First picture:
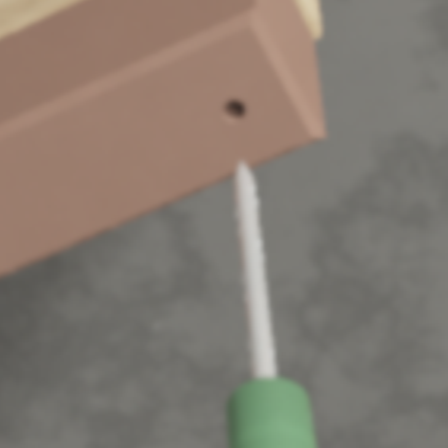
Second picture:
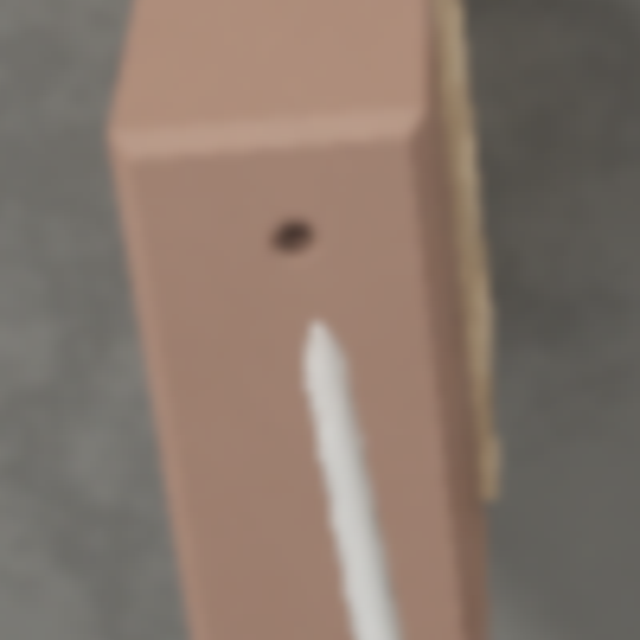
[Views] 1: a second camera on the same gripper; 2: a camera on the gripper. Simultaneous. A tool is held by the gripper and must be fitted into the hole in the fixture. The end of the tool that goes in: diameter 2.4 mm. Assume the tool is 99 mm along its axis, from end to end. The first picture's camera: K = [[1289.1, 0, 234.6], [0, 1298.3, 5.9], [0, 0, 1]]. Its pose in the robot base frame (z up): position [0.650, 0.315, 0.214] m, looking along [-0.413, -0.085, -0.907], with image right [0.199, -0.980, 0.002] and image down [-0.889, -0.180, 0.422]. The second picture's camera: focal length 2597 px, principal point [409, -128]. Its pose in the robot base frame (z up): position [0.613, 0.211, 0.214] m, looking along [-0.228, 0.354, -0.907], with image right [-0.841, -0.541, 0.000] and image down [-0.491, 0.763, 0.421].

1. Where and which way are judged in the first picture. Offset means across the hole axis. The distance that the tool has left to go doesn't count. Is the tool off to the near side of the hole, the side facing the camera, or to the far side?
far

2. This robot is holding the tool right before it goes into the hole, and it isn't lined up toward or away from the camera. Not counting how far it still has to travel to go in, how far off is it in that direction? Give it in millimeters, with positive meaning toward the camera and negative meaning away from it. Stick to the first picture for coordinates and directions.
-2 mm

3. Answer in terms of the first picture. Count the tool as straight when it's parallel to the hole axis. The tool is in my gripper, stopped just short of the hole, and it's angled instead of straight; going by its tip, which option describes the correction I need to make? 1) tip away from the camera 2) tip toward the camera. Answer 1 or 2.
1

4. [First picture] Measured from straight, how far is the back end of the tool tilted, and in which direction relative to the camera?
7°, away from the camera

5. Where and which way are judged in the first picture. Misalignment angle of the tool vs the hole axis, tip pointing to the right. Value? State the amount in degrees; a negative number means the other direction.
-3

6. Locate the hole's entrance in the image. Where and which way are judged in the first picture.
[234, 110]

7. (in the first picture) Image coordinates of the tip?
[241, 162]

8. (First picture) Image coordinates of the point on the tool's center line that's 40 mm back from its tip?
[268, 416]

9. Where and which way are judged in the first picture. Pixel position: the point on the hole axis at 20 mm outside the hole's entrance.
[235, 193]

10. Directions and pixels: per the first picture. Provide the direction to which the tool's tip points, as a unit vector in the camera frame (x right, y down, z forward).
[-0.06, -0.53, 0.84]

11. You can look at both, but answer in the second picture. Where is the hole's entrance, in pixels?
[294, 241]

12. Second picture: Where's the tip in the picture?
[318, 325]

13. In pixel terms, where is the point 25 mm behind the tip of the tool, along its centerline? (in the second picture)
[367, 576]

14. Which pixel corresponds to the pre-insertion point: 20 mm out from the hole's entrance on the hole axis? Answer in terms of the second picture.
[281, 419]

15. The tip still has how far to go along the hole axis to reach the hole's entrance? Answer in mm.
10 mm

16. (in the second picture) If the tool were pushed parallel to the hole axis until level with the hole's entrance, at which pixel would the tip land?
[323, 239]

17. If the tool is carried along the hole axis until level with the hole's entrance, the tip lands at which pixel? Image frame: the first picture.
[240, 122]

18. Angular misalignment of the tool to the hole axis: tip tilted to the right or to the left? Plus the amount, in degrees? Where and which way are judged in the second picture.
Left, 8°

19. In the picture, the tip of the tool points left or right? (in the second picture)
left

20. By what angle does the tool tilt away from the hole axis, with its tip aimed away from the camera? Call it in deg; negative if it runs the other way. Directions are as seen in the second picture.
1
